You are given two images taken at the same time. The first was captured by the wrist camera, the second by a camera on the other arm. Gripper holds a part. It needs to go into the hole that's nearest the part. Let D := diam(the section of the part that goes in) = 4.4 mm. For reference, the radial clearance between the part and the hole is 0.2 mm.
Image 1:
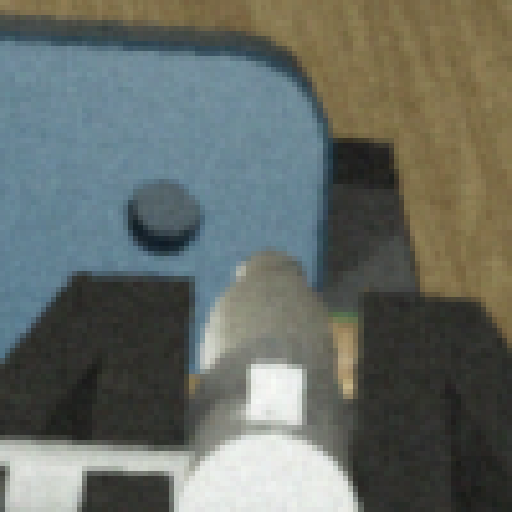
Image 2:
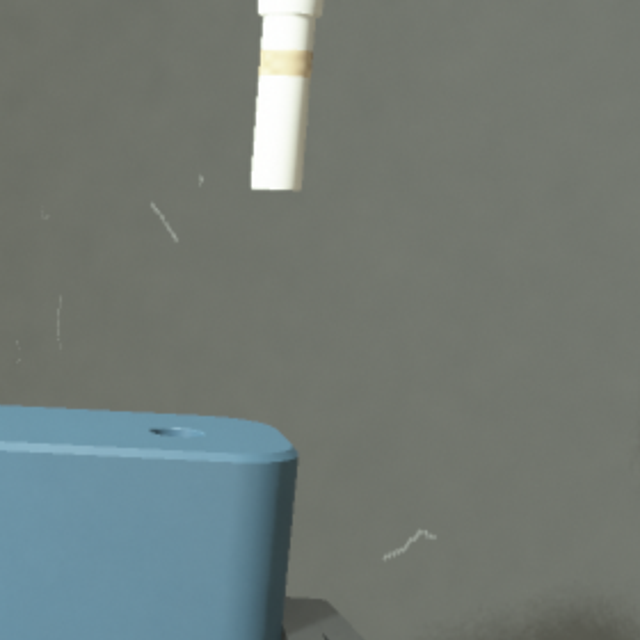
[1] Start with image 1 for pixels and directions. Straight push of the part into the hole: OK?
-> No. Move the part 6.7 mm left and 2.0 mm up in the image. Then slide it straight in.
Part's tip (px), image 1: [271, 286]
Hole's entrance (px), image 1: [164, 217]
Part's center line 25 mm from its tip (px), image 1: [270, 342]
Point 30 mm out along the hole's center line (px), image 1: [151, 266]
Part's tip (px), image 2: [275, 189]
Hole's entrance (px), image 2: [176, 432]
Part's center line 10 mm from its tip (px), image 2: [285, 68]
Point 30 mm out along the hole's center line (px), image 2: [202, 87]
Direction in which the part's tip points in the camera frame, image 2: [-0.05, 0.97, 0.25]
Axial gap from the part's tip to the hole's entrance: 21.9 mm
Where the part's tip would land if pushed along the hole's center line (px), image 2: [253, 438]
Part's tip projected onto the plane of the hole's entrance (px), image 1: [268, 248]

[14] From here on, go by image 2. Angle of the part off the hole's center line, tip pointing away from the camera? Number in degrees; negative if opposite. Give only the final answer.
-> 0

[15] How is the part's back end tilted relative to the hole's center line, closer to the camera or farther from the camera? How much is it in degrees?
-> 0 deg
